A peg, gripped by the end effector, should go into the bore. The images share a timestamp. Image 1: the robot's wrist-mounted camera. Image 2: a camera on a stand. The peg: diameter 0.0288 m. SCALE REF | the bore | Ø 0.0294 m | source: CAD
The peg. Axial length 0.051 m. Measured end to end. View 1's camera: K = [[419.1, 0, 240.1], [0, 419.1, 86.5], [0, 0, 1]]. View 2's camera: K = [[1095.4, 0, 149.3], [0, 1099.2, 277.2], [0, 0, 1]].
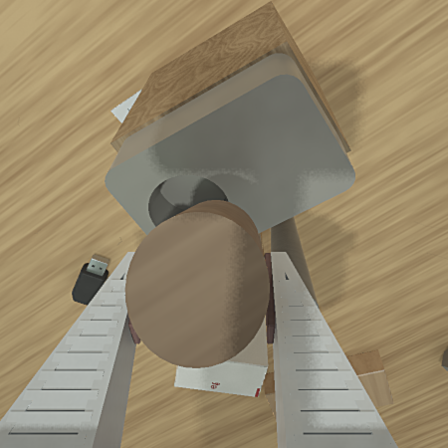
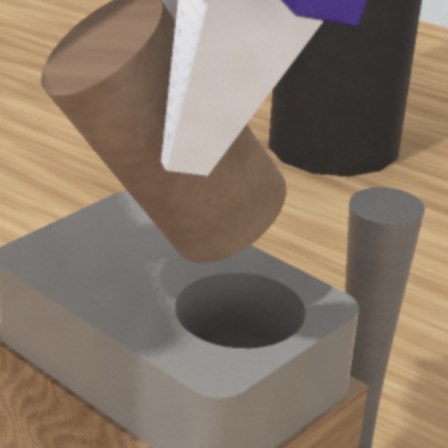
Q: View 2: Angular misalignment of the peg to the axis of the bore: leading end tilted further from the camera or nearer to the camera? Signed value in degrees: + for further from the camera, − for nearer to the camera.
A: 13

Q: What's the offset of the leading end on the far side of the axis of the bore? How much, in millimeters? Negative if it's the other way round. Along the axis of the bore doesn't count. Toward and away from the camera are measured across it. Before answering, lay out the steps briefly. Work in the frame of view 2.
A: View 2: leading end at (228, 212), bore at (239, 308)
View 1: leading end at (215, 246), bore at (189, 209)
Let g be the gap along the axis, d the offset away from view 2's camera, and s the offset to the right in view 2
s ≈ -3.7 mm
In view 2 it looks 21.2 mm out along the axis: 0.82 g + 0.58 d + 0.01 s = 21.2
In view 1 it looks 10.2 mm across the axis (right is positive): 0.99 d - 0.13 s = 10.2
Solving: g = 19.0 mm, d = 9.8 mm
Final answer: 9.8

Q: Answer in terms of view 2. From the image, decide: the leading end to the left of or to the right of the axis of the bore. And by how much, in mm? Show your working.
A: Leading end at (228, 212), bore at (239, 308)
Gap along the axis ≈ 19.0 mm
Pushed straight in, it lands at (225, 283)
Its miss has a component of 16.1 px to the left
Scale that way ≈ 4.38 px/mm
Offset = 16.1 / 4.38 = 3.7 mm
Final answer: Left, 3.7 mm

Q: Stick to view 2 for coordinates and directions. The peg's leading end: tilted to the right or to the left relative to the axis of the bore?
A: Right

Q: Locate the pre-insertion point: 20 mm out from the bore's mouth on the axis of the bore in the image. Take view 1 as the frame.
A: (181, 250)

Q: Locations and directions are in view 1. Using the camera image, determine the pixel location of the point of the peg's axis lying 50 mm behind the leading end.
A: (197, 285)

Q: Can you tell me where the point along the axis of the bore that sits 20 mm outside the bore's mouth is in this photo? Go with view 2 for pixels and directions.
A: (244, 232)

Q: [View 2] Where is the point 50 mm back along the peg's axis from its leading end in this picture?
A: (103, 46)

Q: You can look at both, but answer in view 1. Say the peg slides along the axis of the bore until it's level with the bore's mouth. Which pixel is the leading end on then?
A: (218, 208)

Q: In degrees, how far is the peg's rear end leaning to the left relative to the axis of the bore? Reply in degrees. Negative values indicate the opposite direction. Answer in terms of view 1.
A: 5

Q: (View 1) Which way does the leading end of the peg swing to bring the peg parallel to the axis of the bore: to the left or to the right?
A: Left

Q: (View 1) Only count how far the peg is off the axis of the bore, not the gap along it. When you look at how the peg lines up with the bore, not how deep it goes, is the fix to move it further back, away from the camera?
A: Yes

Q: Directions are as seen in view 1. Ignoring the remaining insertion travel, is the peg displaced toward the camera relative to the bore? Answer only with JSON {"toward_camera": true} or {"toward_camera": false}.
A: {"toward_camera": true}
